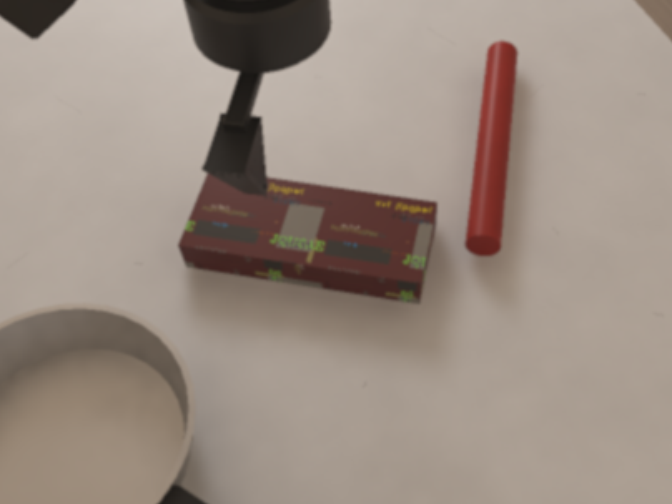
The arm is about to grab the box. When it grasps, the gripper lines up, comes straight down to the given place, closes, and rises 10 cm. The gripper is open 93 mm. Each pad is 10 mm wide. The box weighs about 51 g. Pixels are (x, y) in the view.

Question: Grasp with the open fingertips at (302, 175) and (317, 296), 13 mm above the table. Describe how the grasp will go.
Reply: It's held firmly, and lifts cleanly.
